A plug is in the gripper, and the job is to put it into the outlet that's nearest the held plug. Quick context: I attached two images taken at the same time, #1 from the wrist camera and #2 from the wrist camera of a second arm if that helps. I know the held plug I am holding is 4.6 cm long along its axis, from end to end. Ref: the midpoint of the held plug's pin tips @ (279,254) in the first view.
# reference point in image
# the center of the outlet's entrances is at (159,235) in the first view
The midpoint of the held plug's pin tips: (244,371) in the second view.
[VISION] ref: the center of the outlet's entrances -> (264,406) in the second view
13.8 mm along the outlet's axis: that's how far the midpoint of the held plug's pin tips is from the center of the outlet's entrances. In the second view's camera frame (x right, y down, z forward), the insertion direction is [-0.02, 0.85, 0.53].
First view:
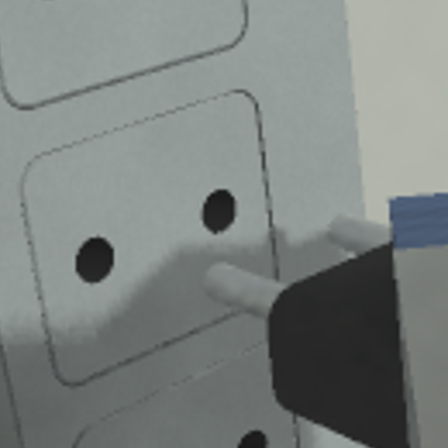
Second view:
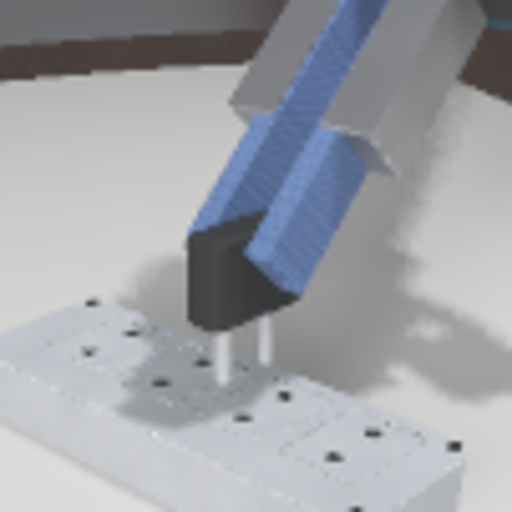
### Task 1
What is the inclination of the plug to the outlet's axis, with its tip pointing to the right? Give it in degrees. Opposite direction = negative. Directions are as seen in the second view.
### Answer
1
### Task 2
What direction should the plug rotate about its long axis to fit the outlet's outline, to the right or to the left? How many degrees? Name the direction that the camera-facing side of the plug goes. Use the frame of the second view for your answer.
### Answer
0°
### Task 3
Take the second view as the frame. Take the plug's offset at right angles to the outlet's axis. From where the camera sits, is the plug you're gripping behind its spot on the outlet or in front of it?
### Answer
In front
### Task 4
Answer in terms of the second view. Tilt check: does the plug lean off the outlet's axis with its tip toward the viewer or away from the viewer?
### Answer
toward
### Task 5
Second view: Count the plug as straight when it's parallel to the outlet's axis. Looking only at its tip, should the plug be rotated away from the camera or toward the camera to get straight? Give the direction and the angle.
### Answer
Away from the camera, 2°
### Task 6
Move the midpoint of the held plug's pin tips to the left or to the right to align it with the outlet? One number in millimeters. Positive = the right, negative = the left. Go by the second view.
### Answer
5.9
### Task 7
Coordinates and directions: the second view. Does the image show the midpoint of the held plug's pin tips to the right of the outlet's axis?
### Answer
no
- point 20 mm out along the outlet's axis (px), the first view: (268,268)
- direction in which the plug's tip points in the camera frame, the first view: [-0.69, -0.26, 0.68]
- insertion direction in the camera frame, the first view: [-0.70, -0.23, 0.68]
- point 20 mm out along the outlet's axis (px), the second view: (265,347)
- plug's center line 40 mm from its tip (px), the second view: (246,242)
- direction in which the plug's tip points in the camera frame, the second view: [-0.01, 0.86, 0.50]
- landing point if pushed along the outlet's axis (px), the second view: (244,412)
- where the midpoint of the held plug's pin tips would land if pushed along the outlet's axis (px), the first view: (205,232)
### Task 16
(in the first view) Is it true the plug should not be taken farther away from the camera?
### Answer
Yes
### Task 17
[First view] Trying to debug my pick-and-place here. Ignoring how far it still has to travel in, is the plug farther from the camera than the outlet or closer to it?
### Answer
Farther
